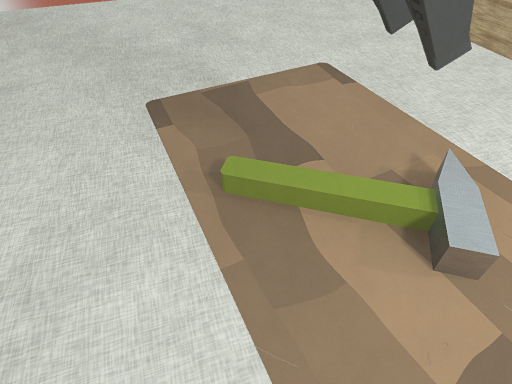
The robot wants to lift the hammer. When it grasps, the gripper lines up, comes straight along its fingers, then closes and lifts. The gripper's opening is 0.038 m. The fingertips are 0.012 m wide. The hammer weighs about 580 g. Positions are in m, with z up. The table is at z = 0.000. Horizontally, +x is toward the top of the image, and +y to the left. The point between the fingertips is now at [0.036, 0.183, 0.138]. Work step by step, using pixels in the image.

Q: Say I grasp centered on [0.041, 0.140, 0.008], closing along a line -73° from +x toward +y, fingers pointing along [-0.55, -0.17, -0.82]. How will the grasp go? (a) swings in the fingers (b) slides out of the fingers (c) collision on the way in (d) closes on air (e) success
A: Open fingertips: [396, 216] and [438, 205]
Their height above the table: 0.008 m
Way in: a finger hits the hammer at [441, 172].
Answer: c
